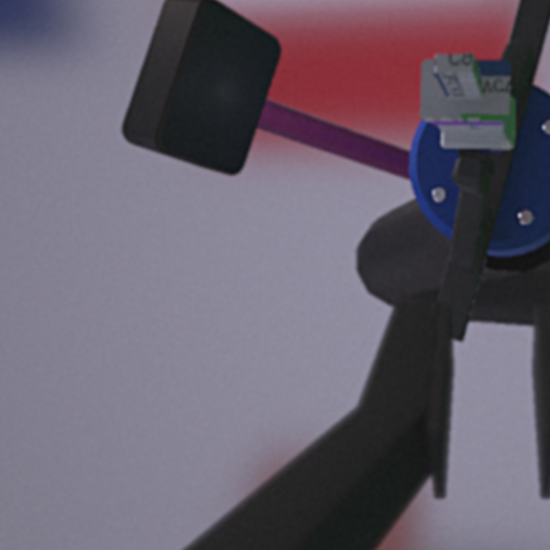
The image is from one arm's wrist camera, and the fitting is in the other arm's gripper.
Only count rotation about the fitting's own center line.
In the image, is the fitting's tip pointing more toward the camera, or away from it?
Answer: toward
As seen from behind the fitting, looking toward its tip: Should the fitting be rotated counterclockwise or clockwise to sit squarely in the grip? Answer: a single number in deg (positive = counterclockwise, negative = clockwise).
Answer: 14
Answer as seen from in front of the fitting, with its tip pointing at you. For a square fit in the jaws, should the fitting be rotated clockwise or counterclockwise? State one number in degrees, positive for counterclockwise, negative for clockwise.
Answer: -14
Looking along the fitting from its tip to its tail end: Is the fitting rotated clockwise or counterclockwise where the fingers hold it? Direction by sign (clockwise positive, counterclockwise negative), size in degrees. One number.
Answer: -14
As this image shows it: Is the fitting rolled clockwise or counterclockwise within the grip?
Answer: counterclockwise
